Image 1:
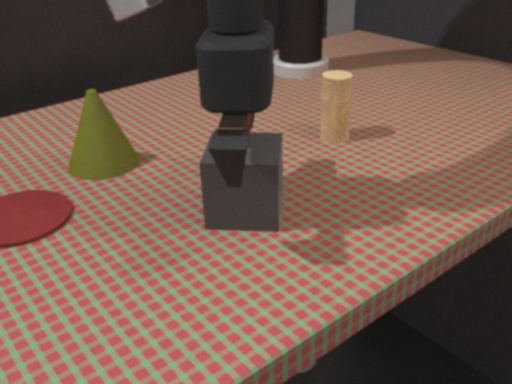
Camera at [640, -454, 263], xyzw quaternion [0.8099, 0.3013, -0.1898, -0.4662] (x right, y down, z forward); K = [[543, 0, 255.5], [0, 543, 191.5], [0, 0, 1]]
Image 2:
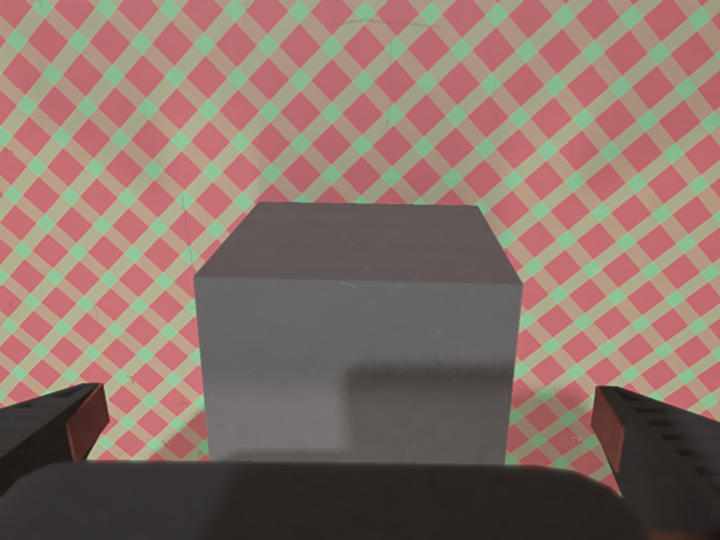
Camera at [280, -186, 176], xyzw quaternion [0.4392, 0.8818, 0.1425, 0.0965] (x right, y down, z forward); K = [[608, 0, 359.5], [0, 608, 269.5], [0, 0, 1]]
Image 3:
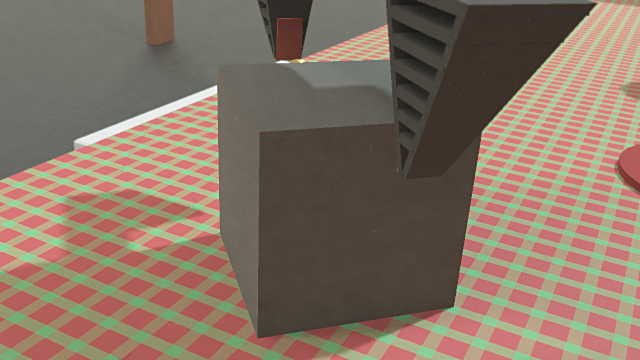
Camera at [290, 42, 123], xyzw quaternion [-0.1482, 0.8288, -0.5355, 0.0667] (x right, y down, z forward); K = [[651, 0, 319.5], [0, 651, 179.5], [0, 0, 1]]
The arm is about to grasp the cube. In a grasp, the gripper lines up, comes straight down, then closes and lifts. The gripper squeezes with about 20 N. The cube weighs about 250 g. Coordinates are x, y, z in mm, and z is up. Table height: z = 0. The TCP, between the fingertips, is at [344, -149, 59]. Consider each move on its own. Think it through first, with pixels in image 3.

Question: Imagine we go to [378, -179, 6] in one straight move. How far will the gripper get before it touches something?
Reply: Path of the gripper's tip: [338, 102] to [273, 195]
Height above the table: 59 mm to 6 mm
After 30 mm, a finger hits the cube at [386, 165].
Answer: About 30 mm

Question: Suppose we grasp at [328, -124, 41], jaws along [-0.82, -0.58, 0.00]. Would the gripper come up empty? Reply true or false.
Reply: Open fingertips: [172, 212] and [524, 180]
Their height above the table: 41 mm
Way in: clear.
The fingers overlap it by 24 mm from their tips.
Width at the pads: 64 mm
Once gripped, the pads press on it head-on.
Weight: about 250 g
Center of mass: [332, 183], 29 mm horizontally from the middle of where it's gripped
The pads can hold that.
Answer: false

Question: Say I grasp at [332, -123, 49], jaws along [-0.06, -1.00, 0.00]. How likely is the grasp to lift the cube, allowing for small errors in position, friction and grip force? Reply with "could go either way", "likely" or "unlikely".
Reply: Open fingertips: [264, 261] and [401, 116]
Their height above the table: 49 mm
Way in: a finger hits the cube at [414, 74].
Answer: unlikely

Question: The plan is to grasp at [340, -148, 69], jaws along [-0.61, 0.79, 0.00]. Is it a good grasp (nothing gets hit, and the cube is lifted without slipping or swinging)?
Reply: Open fingertips: [300, 37] and [438, 138]
Their height above the table: 69 mm
Way in: clear.
Between the pads: nothing. They close 4 mm short of it.
Answer: No

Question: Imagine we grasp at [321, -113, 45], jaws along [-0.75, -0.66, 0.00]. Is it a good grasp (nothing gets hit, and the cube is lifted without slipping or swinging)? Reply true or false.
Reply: Open fingertips: [178, 236] and [538, 180]
Their height above the table: 45 mm
Way in: clear.
The fingers overlap it by 20 mm from their tips.
They meet a corner or a slope.
That's too steep for friction to hold.
Answer: false

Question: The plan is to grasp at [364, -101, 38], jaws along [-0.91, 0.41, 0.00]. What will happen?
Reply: Open fingertips: [110, 157] and [369, 297]
Their height above the table: 38 mm
Way in: clear.
The fingers overlap it by 27 mm from their tips.
They meet a corner or a slope.
That's too steep for friction to hold.
Answer: It slips out as the fingers close.
